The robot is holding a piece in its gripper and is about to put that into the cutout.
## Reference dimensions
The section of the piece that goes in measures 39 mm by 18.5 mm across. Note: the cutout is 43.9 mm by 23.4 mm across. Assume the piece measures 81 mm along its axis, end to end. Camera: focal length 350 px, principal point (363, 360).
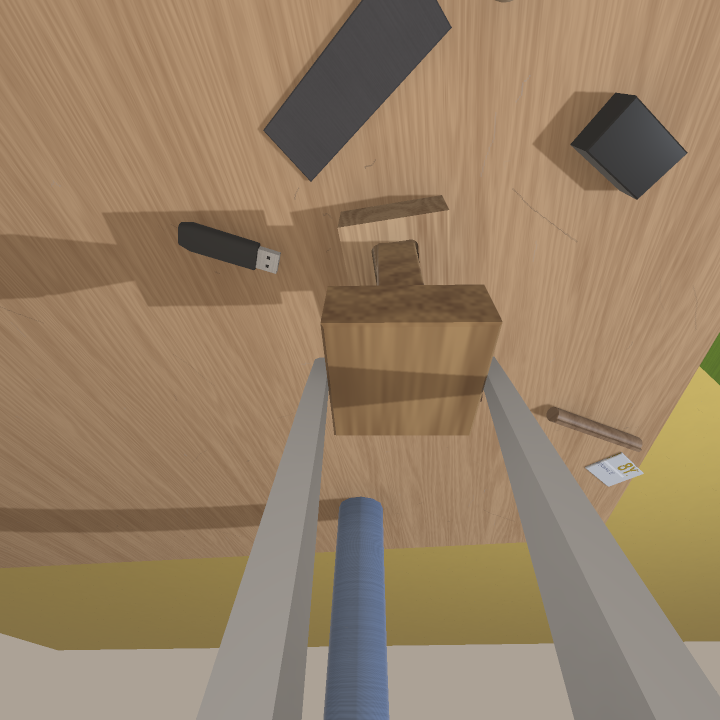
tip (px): (394, 279)
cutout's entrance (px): (398, 281)
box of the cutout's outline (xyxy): [370, 238, 422, 318]
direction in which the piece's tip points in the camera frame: [0.02, -0.65, 0.76]
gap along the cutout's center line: 2.2 mm
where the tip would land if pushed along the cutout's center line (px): (394, 277)
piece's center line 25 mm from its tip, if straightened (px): (397, 304)
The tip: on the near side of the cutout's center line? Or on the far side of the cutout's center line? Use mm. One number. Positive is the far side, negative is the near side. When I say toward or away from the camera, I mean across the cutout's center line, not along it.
-3.1
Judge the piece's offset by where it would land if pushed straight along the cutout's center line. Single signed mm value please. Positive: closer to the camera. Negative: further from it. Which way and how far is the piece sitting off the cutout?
3.1
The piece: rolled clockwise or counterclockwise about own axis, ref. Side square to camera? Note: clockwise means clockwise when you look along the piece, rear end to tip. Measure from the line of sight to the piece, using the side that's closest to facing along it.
clockwise
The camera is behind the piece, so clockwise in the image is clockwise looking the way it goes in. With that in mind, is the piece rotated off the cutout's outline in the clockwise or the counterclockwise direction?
It's rotated off in the clockwise direction.
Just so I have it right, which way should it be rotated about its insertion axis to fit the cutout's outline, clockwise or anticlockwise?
Anticlockwise
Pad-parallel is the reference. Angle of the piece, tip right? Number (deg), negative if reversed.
1
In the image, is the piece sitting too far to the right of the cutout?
No
